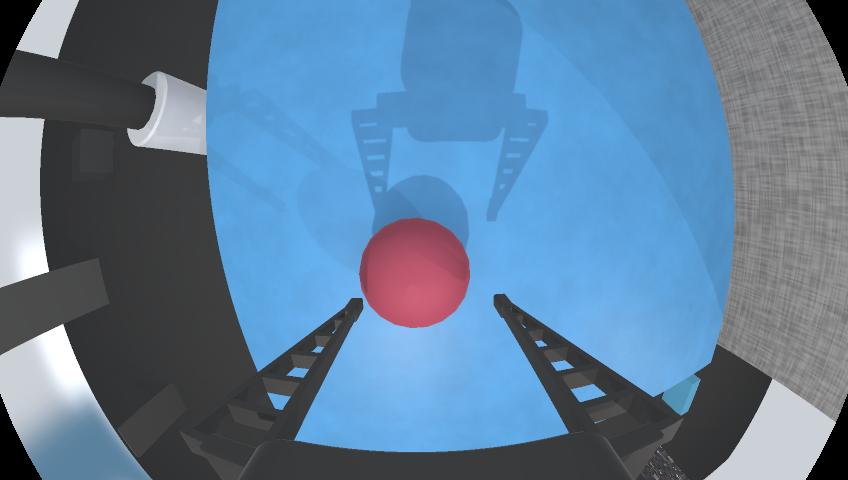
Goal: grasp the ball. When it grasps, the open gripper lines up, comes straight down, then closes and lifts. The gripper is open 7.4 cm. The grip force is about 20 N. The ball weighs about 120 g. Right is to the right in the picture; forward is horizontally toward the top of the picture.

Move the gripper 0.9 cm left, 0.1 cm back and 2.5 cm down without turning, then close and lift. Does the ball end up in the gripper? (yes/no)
yes

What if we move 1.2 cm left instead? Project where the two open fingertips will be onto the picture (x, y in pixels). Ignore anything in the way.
[342, 302] and [472, 300]

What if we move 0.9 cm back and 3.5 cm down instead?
[374, 297] and [481, 294]

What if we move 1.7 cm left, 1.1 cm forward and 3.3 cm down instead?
[349, 269] and [458, 267]
